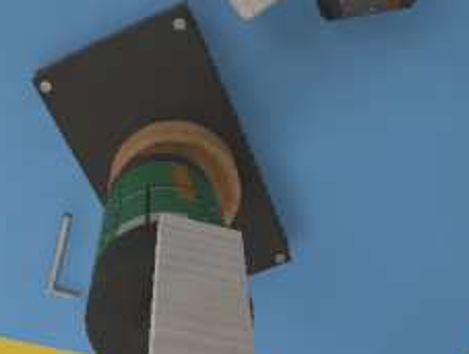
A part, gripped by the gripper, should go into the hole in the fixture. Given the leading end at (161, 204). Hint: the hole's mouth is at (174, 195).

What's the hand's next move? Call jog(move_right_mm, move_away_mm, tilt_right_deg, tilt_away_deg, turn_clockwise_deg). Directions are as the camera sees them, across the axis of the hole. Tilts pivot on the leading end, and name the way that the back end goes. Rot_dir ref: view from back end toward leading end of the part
jog(5.9, 1.1, -2, 8, 0)
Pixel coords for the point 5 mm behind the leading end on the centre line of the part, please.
(161, 208)
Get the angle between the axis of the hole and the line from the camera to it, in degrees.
28°
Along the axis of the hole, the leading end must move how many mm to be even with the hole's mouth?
10.6 mm
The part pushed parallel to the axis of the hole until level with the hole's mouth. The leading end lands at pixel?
(161, 193)
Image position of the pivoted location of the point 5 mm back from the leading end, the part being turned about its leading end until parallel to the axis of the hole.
(161, 209)
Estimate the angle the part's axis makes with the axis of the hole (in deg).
8°
